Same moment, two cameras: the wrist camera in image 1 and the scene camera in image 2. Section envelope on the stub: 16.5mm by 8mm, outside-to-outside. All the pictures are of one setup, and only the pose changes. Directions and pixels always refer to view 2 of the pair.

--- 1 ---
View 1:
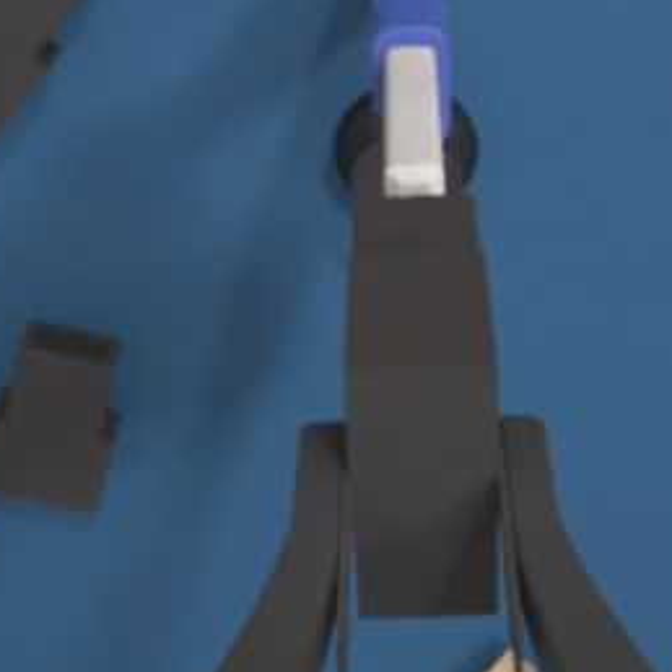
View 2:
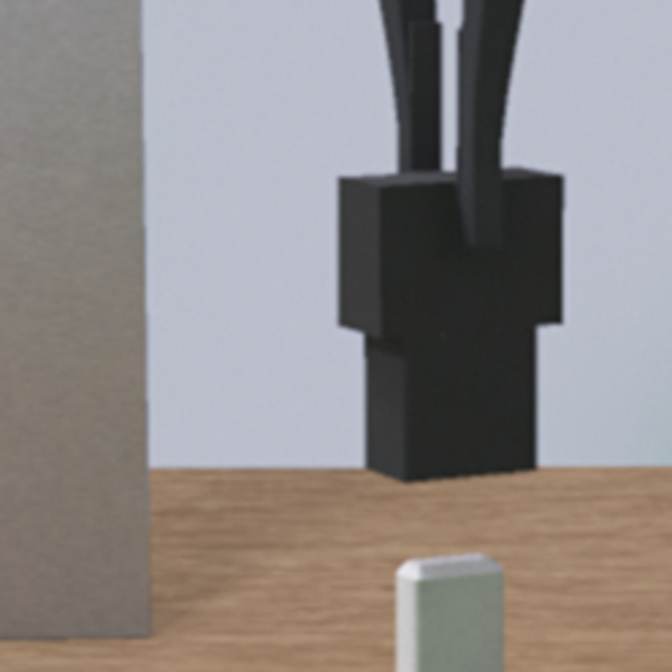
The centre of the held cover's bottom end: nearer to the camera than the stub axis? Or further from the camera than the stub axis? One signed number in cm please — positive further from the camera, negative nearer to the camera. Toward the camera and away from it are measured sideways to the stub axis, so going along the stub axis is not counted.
0.00

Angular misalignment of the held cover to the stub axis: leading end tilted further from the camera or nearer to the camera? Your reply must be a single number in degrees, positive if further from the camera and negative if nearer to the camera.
0

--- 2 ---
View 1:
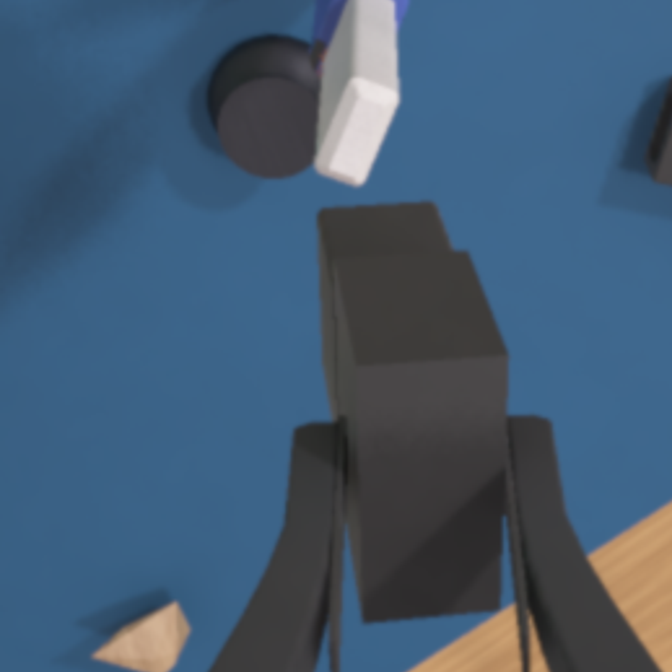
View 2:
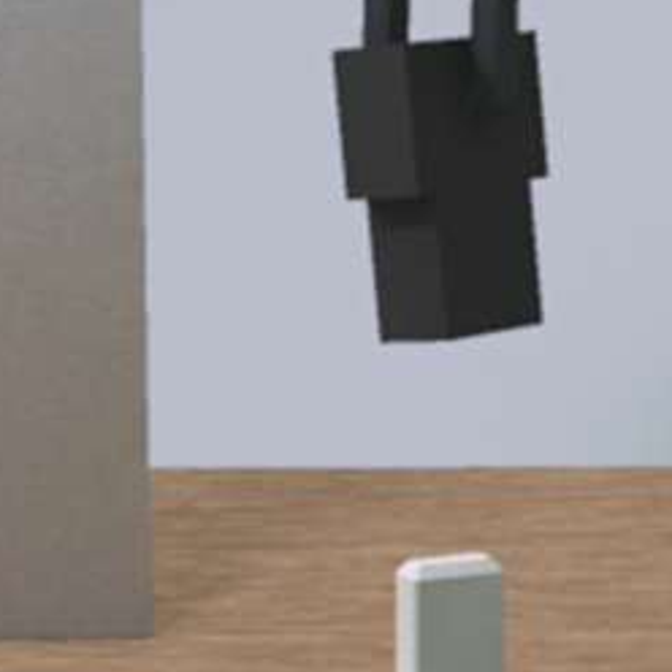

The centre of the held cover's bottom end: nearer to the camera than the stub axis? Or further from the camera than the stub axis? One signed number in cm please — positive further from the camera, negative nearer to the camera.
0.69

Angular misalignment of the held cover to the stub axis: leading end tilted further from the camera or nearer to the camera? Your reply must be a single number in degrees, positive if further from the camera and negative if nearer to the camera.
-4

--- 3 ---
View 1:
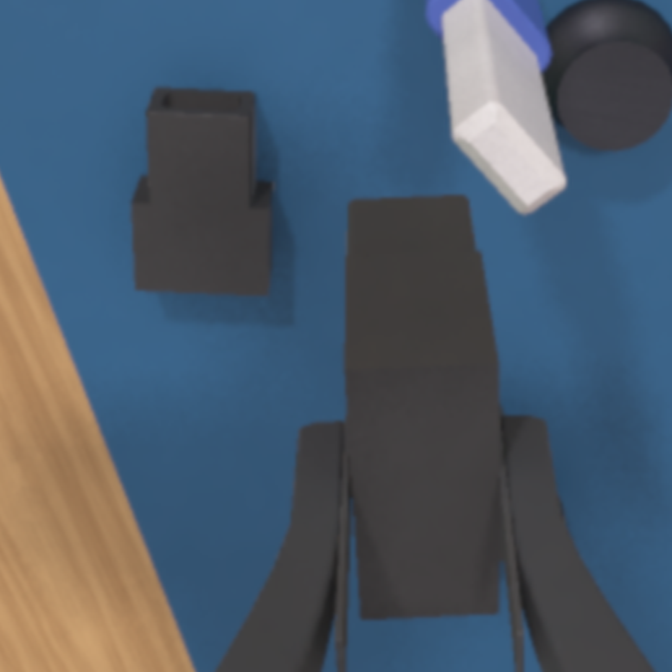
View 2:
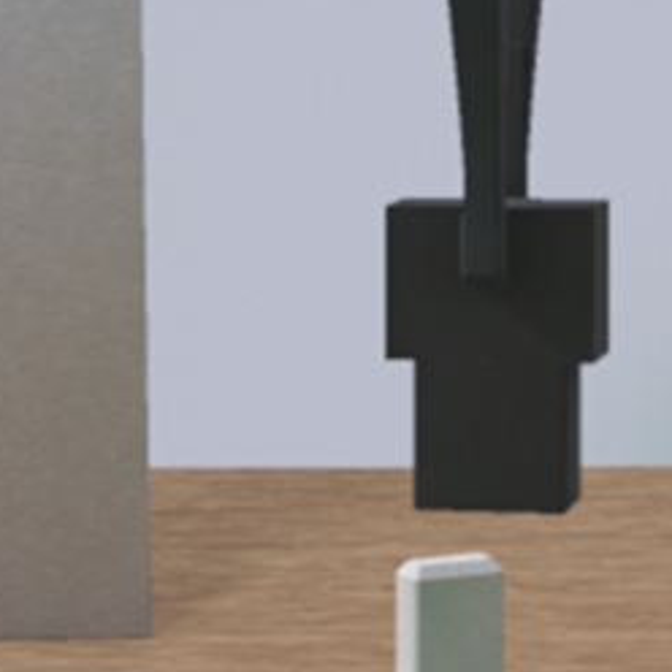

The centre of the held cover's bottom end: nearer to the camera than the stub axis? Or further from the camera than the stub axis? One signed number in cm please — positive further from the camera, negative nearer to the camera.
-1.55

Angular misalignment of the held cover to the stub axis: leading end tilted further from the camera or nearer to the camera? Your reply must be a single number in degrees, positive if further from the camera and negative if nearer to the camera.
-1
